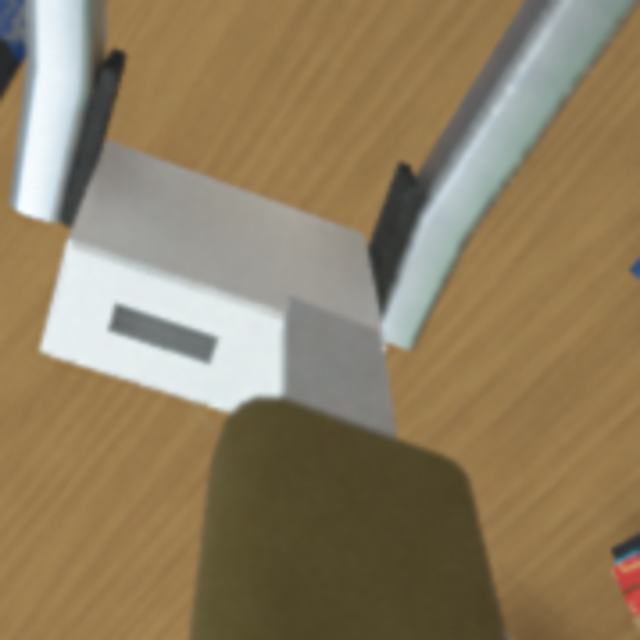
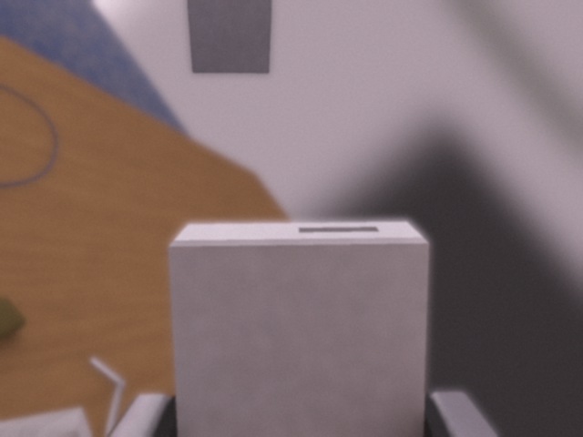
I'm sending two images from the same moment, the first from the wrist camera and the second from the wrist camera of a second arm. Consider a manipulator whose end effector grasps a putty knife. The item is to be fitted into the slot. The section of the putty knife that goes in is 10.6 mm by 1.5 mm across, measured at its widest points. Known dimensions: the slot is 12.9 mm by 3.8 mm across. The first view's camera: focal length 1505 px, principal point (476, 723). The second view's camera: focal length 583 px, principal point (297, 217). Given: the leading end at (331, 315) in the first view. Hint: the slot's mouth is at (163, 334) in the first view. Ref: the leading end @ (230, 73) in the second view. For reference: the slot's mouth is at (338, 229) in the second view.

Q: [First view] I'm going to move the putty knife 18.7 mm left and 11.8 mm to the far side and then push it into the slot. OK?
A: Yes. It's already straight, so go ahead.
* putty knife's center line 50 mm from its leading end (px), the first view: (344, 519)
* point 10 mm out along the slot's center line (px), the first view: (158, 363)
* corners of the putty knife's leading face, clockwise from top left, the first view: (288, 295), (376, 329), (374, 335), (286, 302)
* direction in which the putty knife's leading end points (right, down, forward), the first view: [-0.10, -0.54, 0.83]
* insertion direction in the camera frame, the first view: [-0.12, -0.55, 0.83]
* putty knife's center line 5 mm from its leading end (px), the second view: (230, 32)
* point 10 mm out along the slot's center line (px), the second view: (338, 168)
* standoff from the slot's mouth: 23.9 mm
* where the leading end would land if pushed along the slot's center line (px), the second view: (236, 255)
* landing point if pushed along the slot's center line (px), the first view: (324, 250)
